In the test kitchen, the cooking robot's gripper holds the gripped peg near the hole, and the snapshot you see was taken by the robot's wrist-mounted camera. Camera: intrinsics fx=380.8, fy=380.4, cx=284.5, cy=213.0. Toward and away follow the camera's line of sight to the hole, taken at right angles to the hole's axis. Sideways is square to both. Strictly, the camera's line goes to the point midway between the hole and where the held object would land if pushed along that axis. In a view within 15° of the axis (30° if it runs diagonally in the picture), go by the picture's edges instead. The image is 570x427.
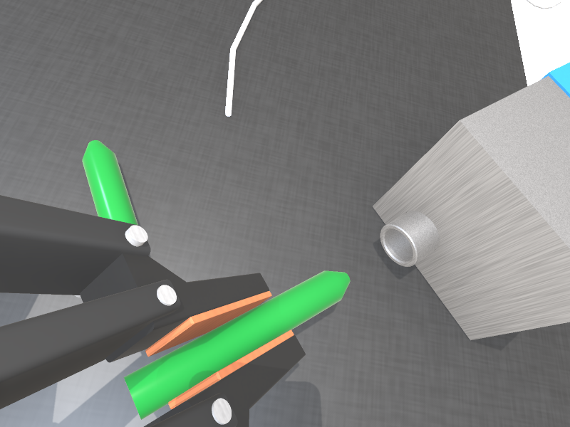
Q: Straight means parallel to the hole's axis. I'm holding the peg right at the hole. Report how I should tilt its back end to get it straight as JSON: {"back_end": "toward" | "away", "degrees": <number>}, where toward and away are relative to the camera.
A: {"back_end": "away", "degrees": 6.0}
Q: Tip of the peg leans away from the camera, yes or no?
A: Yes
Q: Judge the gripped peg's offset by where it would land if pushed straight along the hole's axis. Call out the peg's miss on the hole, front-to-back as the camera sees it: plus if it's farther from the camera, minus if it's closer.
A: +1.5 mm
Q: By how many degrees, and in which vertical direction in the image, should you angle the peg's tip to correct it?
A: 2.8° up
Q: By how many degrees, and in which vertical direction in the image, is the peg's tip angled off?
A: 2.8° down
